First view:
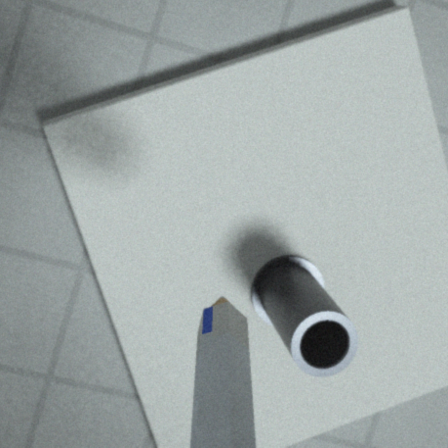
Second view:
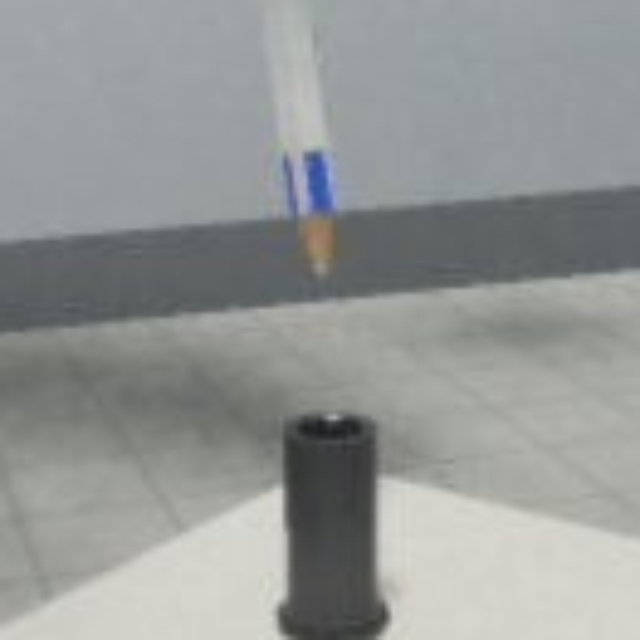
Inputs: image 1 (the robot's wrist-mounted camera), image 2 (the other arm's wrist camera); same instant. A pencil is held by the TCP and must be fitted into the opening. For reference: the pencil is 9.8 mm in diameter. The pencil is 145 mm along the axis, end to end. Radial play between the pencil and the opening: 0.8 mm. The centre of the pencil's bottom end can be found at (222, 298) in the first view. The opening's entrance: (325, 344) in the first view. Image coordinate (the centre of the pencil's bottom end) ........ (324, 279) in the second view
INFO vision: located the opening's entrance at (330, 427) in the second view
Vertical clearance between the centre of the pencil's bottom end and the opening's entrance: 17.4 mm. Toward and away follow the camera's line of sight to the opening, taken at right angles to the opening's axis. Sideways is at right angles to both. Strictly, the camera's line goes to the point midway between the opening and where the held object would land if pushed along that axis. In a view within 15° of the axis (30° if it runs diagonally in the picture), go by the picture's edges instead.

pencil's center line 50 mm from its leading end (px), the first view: (222, 430)
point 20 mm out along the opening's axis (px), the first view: (352, 383)
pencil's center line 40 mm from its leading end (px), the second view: (294, 66)
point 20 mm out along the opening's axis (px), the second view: (329, 313)
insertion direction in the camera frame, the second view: [0.01, 0.97, 0.26]
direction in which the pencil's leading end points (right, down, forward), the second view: [0.14, 0.98, 0.14]
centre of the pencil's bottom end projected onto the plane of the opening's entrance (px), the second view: (325, 368)
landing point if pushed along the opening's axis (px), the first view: (208, 270)

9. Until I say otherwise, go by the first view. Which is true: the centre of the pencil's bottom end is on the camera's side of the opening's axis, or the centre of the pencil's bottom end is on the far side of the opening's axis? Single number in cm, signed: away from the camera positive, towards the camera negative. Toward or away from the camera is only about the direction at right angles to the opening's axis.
-3.1

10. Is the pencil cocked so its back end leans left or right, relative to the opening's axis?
left

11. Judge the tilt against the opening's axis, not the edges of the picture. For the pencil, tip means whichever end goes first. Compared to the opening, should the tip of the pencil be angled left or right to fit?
Left.
